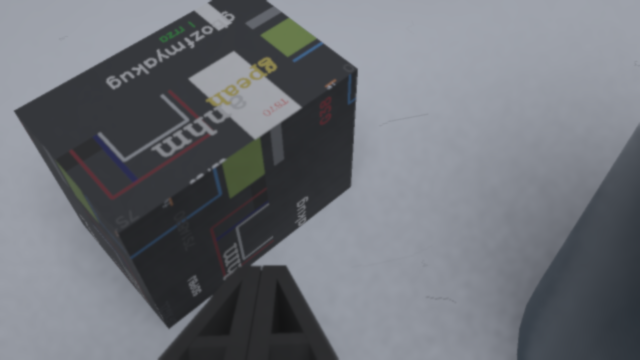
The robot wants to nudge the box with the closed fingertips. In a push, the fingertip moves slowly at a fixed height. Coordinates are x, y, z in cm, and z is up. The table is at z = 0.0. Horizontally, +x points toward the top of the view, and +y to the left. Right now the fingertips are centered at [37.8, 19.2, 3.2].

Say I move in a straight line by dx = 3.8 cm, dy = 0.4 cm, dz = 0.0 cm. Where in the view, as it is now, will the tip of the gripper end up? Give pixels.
[253, 149]

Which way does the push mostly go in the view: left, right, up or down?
up

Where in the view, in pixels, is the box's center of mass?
[206, 154]

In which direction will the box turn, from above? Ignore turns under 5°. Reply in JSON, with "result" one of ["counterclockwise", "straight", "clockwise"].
{"result": "counterclockwise"}

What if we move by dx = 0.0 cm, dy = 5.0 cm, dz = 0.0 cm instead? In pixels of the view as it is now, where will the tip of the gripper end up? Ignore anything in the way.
[10, 300]

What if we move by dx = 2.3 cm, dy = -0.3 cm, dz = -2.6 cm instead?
[288, 260]

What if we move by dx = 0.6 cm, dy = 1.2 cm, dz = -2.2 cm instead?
[220, 315]

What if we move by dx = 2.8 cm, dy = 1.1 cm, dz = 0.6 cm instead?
[215, 167]

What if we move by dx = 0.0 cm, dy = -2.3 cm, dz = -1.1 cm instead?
[377, 320]

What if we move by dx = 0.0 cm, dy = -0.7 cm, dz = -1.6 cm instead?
[304, 330]

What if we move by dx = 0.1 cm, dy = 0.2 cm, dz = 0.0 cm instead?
[255, 296]
